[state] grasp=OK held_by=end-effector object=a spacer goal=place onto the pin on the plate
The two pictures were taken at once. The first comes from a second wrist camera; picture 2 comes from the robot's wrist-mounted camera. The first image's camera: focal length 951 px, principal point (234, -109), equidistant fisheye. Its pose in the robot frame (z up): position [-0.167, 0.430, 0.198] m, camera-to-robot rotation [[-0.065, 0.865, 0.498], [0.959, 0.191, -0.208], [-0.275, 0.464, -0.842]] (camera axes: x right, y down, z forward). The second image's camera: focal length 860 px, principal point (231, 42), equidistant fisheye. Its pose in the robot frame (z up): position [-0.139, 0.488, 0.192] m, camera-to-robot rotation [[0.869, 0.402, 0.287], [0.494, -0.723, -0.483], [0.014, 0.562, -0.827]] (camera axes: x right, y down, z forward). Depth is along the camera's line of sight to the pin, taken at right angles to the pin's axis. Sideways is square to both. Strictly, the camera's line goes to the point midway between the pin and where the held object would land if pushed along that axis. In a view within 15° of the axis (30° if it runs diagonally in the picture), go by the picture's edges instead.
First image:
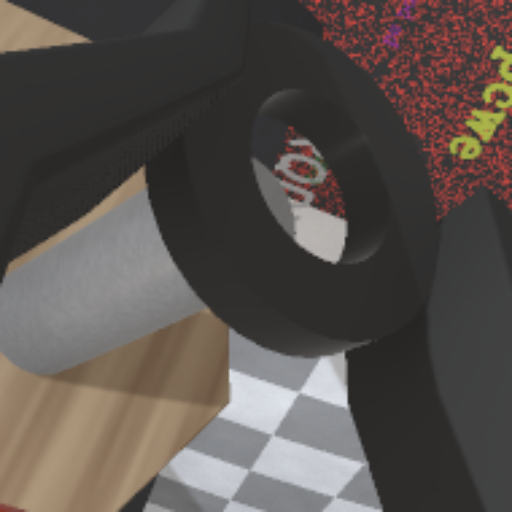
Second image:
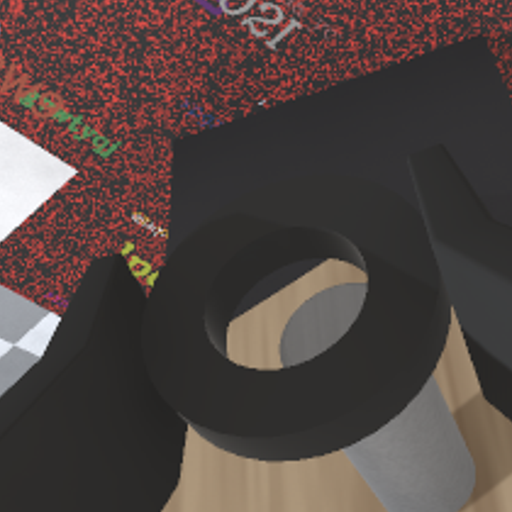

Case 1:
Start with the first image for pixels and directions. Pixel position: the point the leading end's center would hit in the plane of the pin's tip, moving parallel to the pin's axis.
(225, 228)
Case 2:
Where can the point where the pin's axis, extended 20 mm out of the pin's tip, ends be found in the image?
(370, 135)
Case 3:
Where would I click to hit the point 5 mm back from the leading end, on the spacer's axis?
(312, 180)
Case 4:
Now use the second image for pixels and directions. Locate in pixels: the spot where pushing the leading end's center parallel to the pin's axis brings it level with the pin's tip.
(328, 364)
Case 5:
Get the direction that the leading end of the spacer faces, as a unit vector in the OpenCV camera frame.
[0.38, 0.74, 0.55]
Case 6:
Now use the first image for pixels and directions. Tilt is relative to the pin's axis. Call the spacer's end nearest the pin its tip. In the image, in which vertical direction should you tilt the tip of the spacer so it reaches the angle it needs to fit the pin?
Down
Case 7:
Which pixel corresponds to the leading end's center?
(281, 197)
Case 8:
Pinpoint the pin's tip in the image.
(248, 207)
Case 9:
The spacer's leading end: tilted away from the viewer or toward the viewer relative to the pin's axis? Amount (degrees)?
1.3° away
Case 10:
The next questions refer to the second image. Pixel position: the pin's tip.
(338, 330)
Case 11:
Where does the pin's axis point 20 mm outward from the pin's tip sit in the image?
(283, 236)
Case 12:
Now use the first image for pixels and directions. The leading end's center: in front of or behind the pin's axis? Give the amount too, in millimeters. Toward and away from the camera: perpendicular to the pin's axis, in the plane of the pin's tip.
5 mm in front
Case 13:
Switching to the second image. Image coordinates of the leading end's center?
(302, 324)
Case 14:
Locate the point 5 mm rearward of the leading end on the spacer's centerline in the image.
(288, 302)
